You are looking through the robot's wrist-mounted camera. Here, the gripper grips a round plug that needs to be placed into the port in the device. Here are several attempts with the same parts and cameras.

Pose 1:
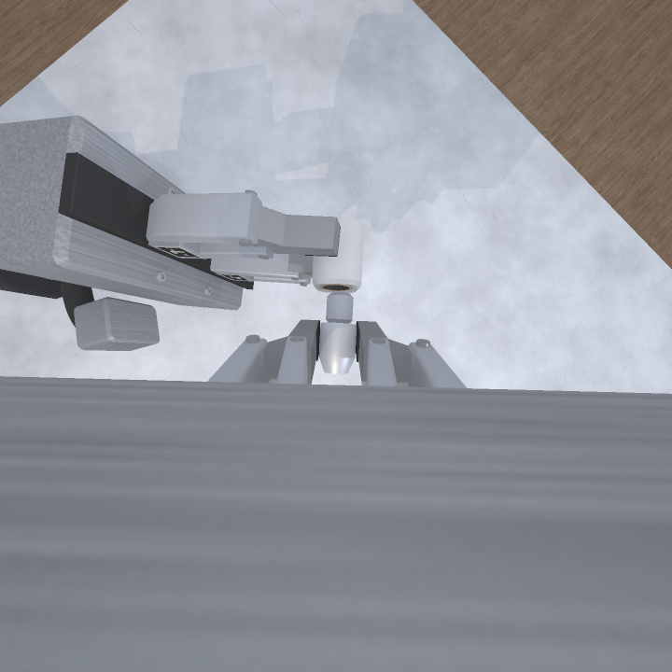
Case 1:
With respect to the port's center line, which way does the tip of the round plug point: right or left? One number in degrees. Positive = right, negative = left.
+1
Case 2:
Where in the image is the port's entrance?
(336, 287)

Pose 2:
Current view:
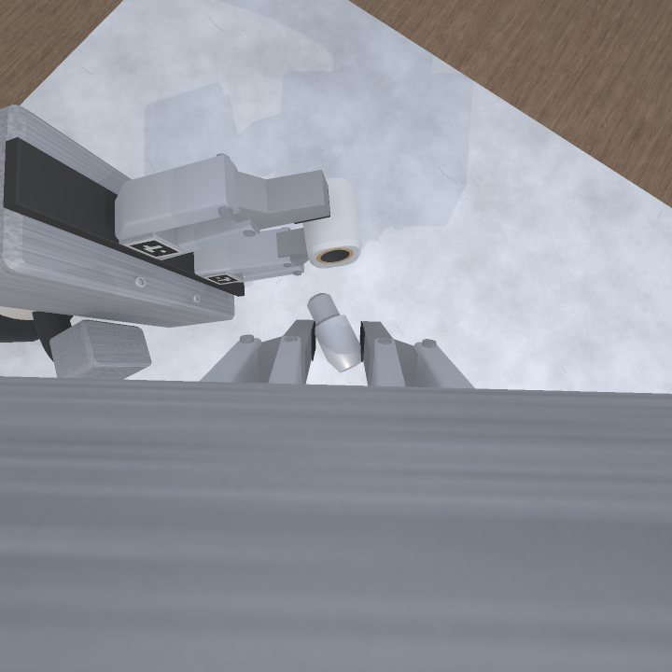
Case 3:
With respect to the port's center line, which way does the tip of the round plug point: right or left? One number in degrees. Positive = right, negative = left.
-17
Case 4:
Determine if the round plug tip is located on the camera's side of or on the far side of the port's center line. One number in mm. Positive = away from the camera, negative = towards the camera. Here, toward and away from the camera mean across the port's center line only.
+11
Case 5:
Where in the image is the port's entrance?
(335, 256)

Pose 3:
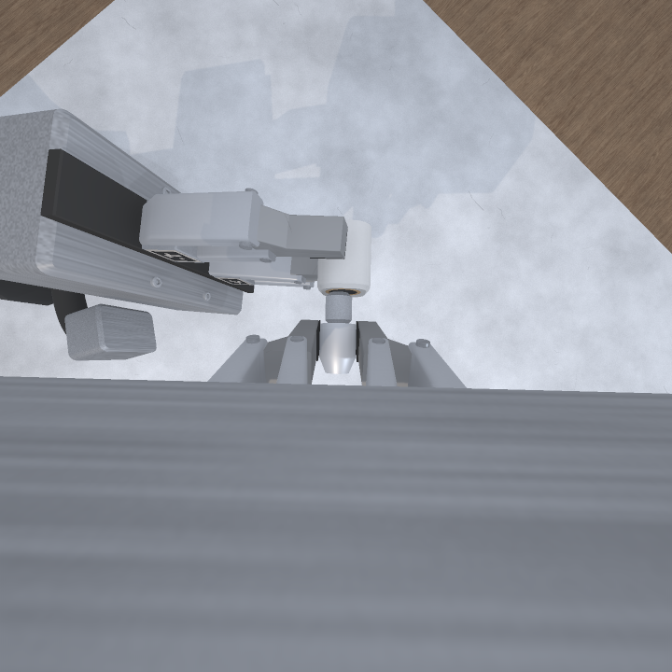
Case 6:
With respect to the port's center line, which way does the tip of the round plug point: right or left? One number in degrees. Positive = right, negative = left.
0
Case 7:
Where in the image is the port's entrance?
(343, 292)

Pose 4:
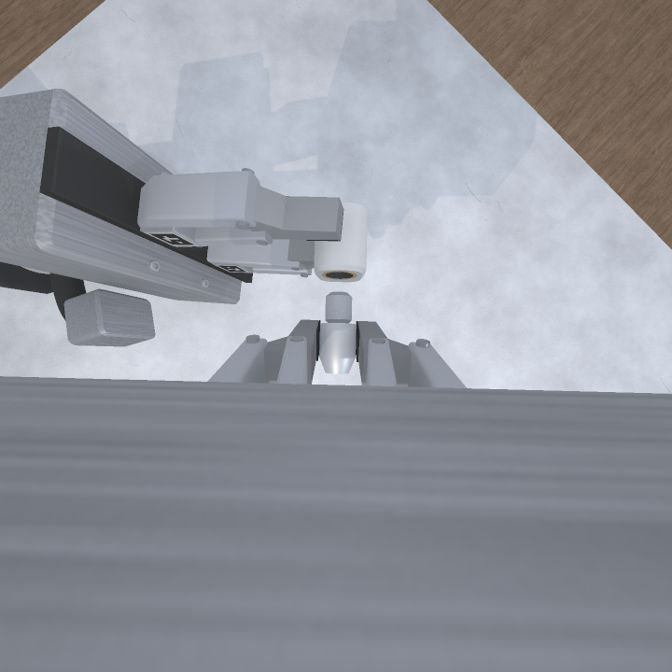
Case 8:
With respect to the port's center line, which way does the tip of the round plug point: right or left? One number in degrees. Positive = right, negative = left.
0
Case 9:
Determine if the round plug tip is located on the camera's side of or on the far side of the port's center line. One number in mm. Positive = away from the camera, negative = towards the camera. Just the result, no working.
0
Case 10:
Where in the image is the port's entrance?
(339, 275)

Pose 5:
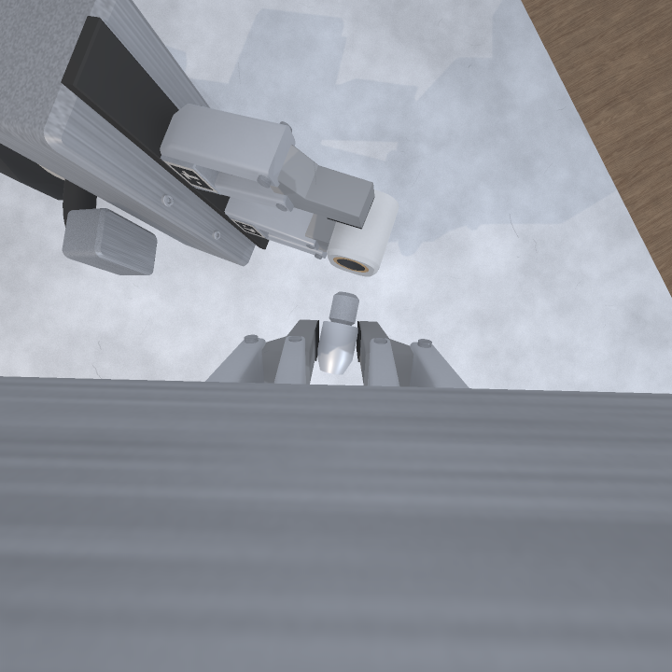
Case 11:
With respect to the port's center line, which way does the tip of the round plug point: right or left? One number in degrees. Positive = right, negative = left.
-6
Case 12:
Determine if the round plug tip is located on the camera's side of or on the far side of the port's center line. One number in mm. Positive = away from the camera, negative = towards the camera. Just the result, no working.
+6
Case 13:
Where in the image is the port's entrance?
(350, 265)

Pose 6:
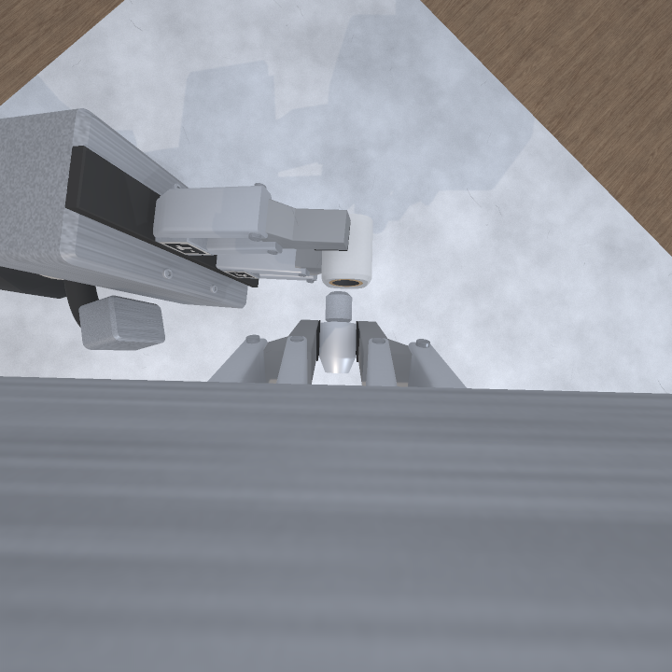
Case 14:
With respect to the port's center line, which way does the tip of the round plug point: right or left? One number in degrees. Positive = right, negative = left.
0
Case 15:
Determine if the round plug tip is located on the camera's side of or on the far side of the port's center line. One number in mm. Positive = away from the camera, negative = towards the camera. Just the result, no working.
-4
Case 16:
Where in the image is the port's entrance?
(345, 283)
